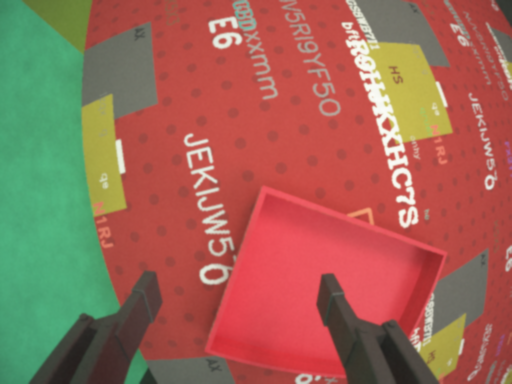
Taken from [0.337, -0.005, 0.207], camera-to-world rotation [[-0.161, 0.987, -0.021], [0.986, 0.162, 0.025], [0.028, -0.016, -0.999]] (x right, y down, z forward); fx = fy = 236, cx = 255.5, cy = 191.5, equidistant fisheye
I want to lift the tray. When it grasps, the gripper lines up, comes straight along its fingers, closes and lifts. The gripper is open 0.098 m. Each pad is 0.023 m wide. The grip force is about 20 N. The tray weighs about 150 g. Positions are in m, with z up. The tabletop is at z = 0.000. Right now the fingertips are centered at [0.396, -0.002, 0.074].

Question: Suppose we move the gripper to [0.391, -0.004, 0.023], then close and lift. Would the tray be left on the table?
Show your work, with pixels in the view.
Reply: Open fingertips: [180, 259] and [300, 260]
Their height above the table: 0.023 m
Way in: clear.
The fingers overlap it by 0.010 m from their tips.
Width at the pads: 0.012 m
Once gripped, the pads press on it head-on.
Weight: about 150 g
Center of mass: [334, 299]
The pads can hold that.
Answer: No.

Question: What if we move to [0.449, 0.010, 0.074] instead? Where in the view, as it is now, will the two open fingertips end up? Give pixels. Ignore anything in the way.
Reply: [175, 356] and [316, 357]

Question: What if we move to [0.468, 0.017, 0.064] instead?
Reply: [187, 368] and [315, 368]

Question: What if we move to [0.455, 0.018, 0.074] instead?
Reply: [185, 364] and [324, 363]

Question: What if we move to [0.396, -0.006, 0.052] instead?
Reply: [165, 275] and [304, 278]

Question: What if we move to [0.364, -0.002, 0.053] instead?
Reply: [174, 234] and [318, 235]

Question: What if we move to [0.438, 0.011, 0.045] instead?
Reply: [186, 325] and [311, 325]

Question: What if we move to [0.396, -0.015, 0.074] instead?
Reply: [142, 282] and [298, 288]

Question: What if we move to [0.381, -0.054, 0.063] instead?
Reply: [103, 244] and [239, 252]
